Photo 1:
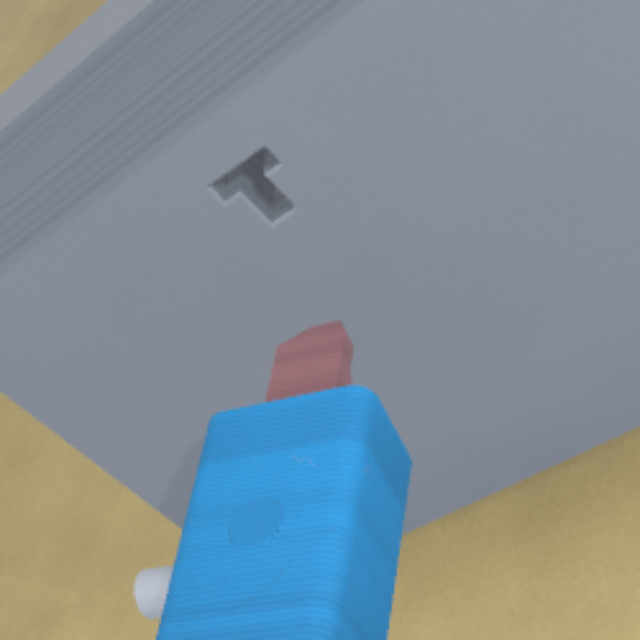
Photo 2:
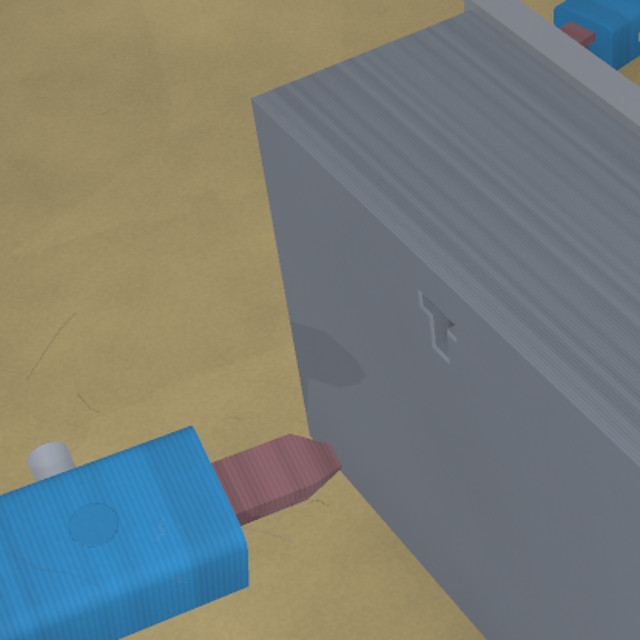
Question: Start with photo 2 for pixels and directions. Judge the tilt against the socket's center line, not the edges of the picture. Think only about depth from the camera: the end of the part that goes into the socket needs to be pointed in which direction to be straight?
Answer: Away from the camera
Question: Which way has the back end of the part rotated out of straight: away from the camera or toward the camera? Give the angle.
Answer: Away from the camera, 3°
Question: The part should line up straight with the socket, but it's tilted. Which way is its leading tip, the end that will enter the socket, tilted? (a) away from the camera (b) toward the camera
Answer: b
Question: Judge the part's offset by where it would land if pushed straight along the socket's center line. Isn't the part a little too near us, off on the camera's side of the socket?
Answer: No
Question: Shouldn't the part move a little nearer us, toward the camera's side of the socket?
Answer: Yes
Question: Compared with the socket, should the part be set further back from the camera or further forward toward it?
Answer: Further forward
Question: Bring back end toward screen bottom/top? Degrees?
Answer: Toward screen bottom, 6°
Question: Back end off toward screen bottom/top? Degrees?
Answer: Toward screen top, 6°
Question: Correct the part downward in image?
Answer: No
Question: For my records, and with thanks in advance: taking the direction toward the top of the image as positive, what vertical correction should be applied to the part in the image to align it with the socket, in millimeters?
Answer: +8.1 mm
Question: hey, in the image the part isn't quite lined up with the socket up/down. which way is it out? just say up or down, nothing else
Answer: down
